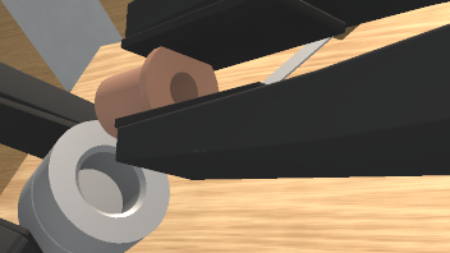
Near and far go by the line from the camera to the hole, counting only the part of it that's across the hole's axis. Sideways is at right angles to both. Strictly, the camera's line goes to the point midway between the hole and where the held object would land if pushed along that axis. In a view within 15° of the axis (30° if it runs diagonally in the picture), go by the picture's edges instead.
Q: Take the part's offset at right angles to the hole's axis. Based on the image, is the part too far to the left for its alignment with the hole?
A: Yes
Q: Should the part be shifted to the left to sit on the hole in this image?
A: No
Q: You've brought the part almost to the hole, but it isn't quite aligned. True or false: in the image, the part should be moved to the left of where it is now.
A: False
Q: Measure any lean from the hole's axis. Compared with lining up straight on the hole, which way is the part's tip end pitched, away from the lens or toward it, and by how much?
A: Away from the lens, 2°
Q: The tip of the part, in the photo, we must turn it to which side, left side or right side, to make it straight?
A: right
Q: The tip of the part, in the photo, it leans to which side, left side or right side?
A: left
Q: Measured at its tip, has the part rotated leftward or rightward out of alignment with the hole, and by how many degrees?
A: Leftward, 19°
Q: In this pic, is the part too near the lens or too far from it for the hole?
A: Too far
